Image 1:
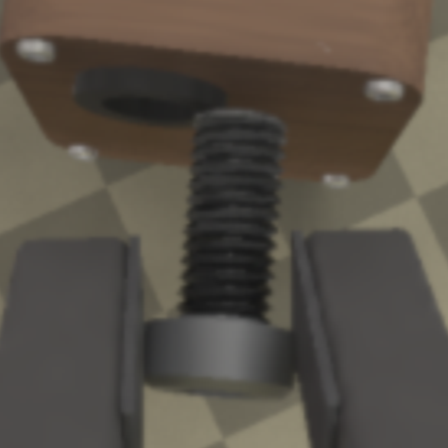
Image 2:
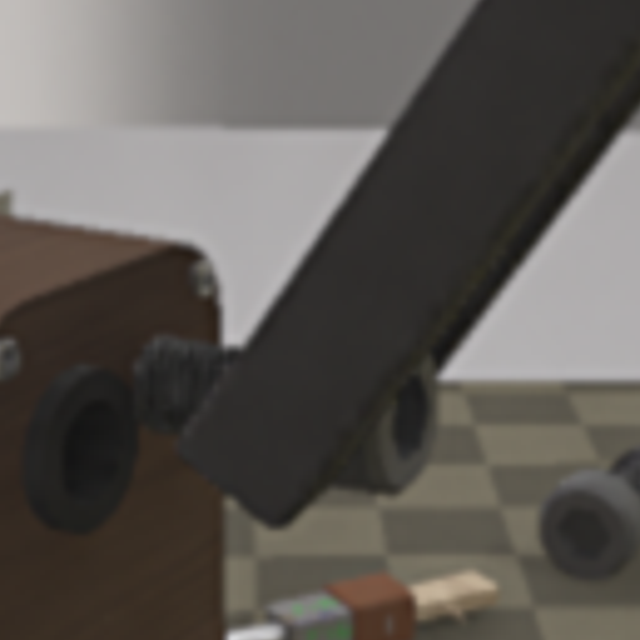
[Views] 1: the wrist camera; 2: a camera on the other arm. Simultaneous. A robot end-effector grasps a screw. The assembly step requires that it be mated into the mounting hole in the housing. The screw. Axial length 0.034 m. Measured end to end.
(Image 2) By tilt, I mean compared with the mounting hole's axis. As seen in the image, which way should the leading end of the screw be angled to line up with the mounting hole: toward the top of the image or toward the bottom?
top
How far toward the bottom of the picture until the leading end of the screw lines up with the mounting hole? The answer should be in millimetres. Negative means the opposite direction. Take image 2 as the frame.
9
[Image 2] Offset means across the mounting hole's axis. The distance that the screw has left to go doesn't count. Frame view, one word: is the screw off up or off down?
up
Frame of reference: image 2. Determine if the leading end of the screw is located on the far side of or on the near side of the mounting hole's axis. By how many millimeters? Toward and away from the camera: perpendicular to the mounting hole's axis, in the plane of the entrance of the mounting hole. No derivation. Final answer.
Far side, 9 mm
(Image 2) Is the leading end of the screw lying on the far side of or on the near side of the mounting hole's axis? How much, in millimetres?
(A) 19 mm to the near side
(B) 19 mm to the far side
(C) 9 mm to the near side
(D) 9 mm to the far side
D
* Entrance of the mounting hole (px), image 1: (149, 109)
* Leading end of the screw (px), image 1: (240, 121)
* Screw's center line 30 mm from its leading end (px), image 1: (219, 360)
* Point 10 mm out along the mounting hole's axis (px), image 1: (140, 185)
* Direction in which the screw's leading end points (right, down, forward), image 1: [0.08, -0.98, 0.16]
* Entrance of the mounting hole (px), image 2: (92, 452)
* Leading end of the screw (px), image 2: (157, 384)
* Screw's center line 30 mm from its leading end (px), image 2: (378, 413)
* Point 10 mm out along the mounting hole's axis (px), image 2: (164, 467)
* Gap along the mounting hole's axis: 1 mm
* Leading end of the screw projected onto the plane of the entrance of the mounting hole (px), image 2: (147, 383)
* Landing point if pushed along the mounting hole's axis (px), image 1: (242, 110)
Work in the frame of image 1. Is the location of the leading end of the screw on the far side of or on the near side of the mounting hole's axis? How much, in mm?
Near side, 6 mm
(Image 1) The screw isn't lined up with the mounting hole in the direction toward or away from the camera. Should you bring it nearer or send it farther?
Farther
